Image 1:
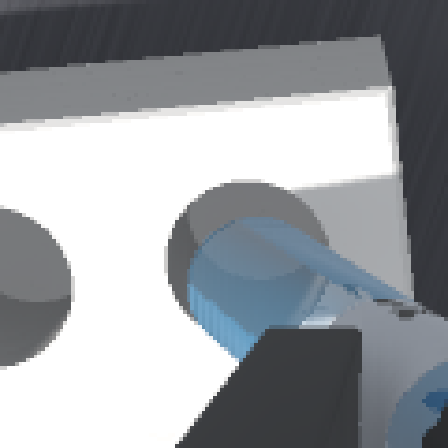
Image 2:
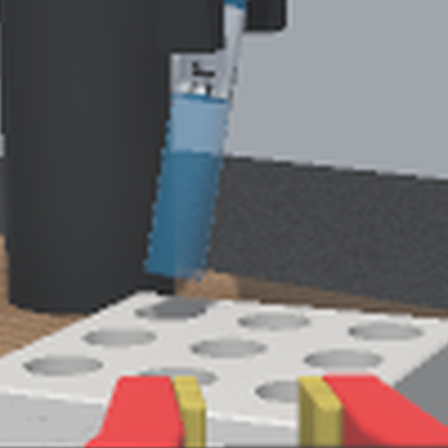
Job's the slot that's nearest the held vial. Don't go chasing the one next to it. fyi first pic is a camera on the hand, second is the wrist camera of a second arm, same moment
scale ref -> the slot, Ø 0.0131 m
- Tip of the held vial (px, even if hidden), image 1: (251,281)
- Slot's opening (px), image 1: (248,261)
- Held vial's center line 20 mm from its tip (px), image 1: (326,336)
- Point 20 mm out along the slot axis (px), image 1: (238,306)
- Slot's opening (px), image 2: (170,312)
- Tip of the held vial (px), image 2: (173,277)
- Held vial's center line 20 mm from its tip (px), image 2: (190,168)
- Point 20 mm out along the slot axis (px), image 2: (168,204)
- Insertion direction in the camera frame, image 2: [0.03, 0.98, 0.21]
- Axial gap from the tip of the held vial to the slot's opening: 6 mm
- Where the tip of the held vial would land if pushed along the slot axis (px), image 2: (174,311)
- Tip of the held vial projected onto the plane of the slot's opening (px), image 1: (254,267)
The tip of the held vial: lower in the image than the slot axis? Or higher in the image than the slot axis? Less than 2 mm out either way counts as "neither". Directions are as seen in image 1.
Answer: neither
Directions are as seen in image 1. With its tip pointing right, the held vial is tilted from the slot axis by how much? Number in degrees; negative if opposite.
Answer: -17
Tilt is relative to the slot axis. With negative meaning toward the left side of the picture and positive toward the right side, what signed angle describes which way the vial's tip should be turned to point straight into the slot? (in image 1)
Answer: +17°
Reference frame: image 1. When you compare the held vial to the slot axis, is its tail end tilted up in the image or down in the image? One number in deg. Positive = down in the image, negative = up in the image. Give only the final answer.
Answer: 2
